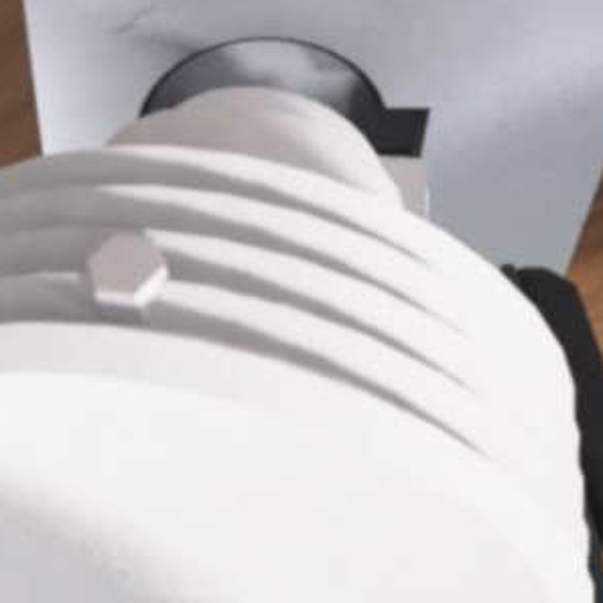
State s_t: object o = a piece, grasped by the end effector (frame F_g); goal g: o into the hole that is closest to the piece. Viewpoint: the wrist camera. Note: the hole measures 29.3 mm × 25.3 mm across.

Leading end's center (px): (264, 170)
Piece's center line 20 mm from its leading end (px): (229, 340)
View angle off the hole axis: 44 degrees
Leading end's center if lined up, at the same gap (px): (264, 170)
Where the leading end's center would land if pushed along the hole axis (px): (262, 136)

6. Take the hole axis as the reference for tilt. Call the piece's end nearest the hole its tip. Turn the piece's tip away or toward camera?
away

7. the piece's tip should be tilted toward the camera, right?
no

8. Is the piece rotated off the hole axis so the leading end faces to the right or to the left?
Right

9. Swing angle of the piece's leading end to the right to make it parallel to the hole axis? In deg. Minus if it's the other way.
-12

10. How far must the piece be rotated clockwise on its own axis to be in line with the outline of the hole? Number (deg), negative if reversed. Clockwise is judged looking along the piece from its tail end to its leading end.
8
